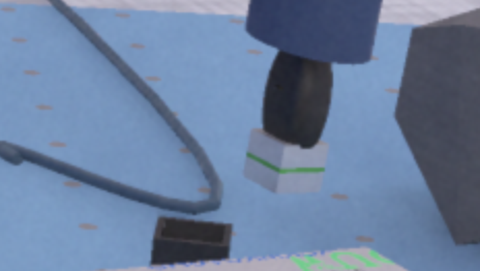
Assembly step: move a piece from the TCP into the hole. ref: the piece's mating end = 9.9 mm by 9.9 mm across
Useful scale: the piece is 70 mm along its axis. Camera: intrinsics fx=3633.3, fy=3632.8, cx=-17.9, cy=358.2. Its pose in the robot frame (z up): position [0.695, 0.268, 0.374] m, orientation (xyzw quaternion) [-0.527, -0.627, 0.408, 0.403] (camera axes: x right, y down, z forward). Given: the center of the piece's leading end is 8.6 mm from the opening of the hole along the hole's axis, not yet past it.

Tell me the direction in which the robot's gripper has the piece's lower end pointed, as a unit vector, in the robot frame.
[0.03, -0.07, -1.00]
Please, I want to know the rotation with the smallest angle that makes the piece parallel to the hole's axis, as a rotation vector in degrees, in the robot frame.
[4, 2, 0]
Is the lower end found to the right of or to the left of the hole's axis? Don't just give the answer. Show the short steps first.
Lower end at (281, 184), hole at (193, 231)
Gap along the axis ≈ 8.6 mm
Pushed straight in, it lands at (276, 230)
Its miss has a component of 82.4 px to the right
Scale that way ≈ 5.65 px/mm
Offset = 82.4 / 5.65 = 14.6 mm
So: right
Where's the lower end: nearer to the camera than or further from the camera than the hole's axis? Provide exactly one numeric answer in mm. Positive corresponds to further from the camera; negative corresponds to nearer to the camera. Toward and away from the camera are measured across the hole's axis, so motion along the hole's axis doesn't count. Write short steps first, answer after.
Lower end at (281, 184), hole at (193, 231)
Gap along the axis ≈ 8.6 mm
Pushed straight in, it lands at (276, 230)
Its miss has a component of 8.7 px further from the camera
Scale that way ≈ 1.7 px/mm
Offset = 8.7 / 1.7 = 5.1 mm
So: 5.1
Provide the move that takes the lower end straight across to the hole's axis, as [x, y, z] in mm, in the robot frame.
[5.5, -14.4, 0.0]
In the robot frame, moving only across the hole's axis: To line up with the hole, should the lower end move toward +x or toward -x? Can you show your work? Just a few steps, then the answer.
Move to the right ≈ -14.6 mm, along [-0.02, 1.00, 0.00]
Move further from the camera ≈ -5.1 mm, along [-1.00, -0.02, 0.00]
x: -14.6 × -0.02 + -5.1 × -1.0 = 5.4 mm
So: +x
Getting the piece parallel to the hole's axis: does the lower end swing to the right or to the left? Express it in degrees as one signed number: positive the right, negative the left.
4
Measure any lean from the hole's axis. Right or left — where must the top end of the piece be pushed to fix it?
It must be pushed to the left.
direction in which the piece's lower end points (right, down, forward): [-0.15, 0.94, 0.32]
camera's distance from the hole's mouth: 64.4 cm
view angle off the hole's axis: 72°
